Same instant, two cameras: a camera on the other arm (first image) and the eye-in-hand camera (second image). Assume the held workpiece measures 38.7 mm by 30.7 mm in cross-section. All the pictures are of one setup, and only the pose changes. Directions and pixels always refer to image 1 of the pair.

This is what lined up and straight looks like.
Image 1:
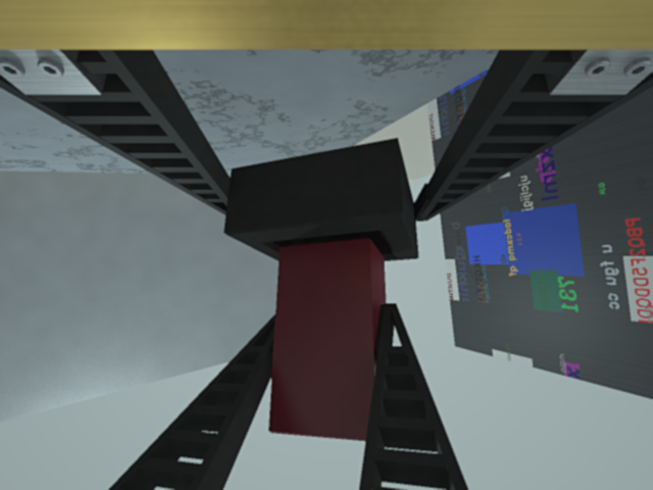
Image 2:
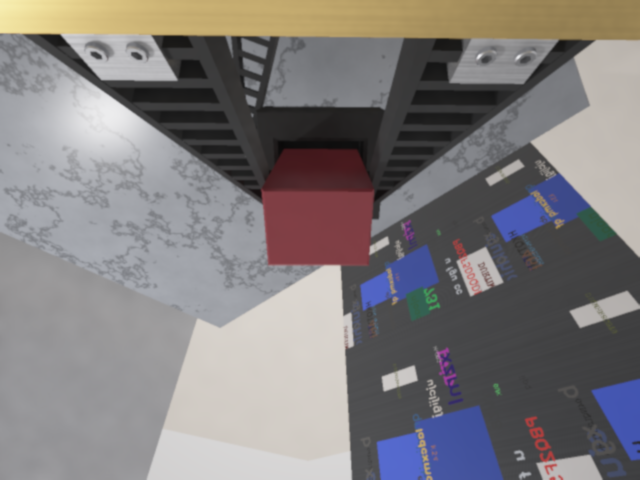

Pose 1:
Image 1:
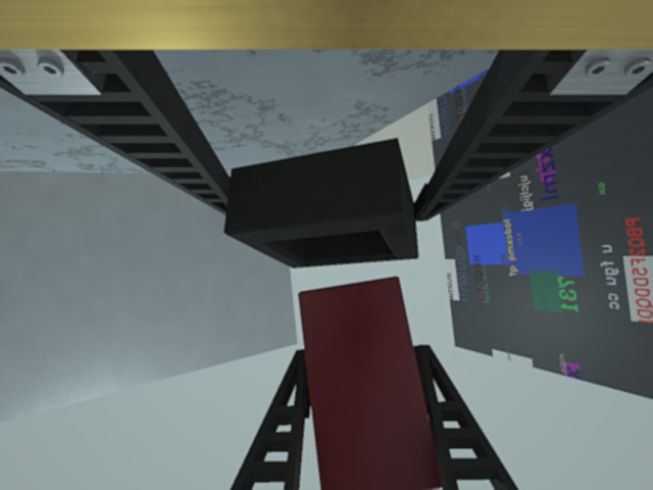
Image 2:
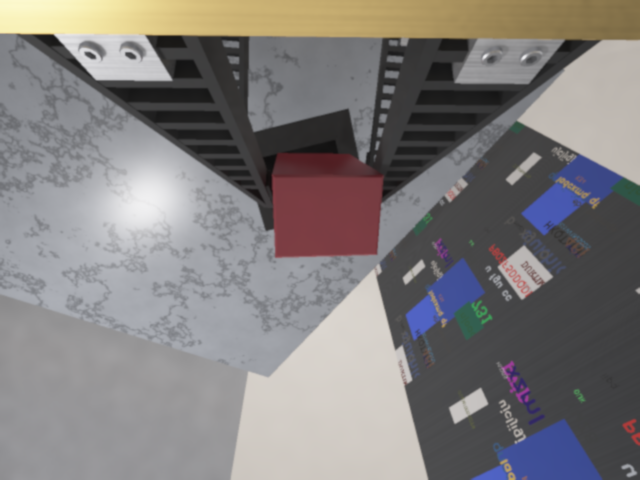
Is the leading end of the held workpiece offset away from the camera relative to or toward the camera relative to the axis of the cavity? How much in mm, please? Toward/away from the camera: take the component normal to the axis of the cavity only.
2 mm toward

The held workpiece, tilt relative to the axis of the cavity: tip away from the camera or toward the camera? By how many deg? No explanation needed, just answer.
2.4° toward

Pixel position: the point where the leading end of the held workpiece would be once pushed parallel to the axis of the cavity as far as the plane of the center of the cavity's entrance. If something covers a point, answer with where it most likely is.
(348, 249)
